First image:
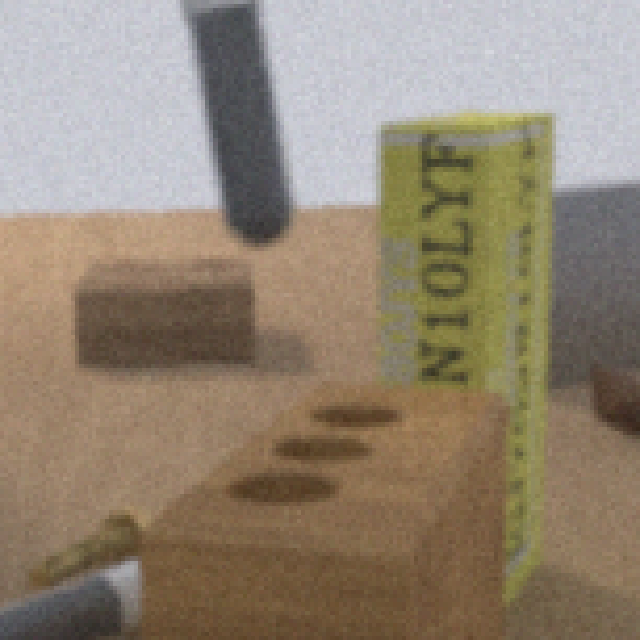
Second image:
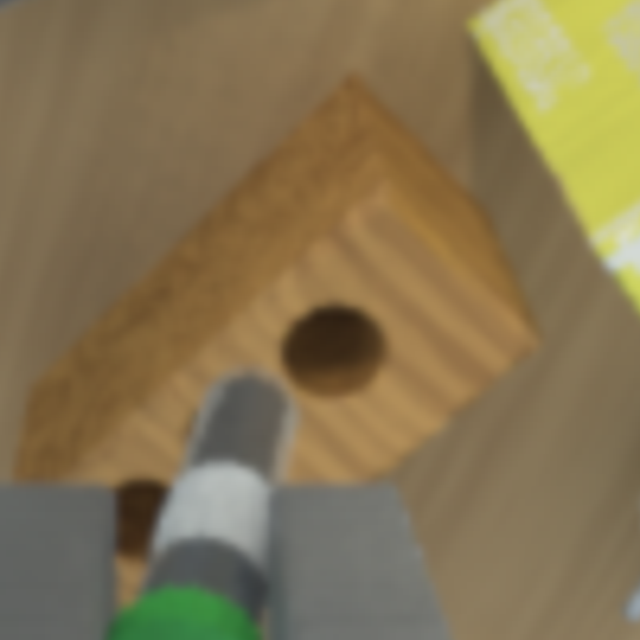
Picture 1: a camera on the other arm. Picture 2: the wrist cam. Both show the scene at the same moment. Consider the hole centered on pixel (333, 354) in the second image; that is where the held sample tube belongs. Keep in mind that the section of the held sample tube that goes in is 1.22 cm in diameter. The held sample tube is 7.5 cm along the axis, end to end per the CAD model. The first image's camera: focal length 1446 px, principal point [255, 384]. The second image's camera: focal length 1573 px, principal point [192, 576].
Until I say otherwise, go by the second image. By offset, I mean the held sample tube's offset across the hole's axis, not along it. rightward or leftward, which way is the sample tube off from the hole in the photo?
leftward
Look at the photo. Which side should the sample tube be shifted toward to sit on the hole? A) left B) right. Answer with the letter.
B
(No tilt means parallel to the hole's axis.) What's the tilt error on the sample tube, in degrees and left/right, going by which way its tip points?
6° right
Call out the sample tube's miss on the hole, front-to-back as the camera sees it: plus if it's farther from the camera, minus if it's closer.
-8 mm
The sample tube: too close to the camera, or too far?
Too close
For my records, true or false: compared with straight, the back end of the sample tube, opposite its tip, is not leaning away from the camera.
True
